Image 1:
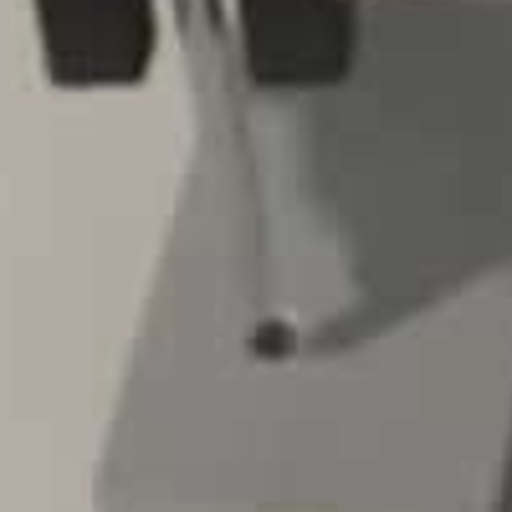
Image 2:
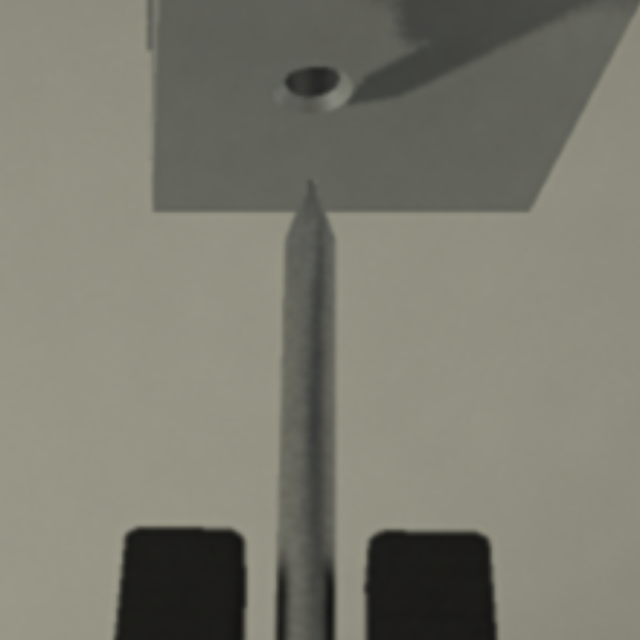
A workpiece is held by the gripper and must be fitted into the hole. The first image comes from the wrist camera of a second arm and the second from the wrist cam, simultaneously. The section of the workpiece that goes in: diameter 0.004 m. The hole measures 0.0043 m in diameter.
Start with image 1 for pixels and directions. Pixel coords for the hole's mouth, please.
x=274, y=333
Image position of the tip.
x=258, y=323
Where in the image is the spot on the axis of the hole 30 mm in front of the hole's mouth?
x=246, y=128
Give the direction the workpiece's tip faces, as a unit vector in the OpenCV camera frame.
[0.13, 0.76, 0.64]
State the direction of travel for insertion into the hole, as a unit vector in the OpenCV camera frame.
[0.08, 0.63, 0.77]
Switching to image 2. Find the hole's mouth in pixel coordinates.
x=313, y=90
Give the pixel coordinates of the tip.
x=311, y=183
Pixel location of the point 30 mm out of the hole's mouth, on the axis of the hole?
x=341, y=454
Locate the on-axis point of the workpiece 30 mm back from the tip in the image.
x=306, y=524
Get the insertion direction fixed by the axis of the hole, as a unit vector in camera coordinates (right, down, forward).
[-0.05, -0.95, 0.32]
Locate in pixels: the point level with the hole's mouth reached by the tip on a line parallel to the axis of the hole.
x=306, y=114
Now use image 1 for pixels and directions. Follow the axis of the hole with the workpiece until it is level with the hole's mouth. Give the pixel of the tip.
x=264, y=362
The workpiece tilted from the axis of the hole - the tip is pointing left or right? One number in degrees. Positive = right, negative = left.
2
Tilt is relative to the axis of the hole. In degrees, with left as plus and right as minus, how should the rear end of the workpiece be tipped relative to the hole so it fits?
-2°
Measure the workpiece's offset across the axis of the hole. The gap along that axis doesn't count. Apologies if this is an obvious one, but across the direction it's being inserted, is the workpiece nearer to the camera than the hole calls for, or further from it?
nearer
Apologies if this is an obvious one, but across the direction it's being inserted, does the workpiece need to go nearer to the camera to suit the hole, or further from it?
further
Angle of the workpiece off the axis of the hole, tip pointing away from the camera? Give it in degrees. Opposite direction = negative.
-11
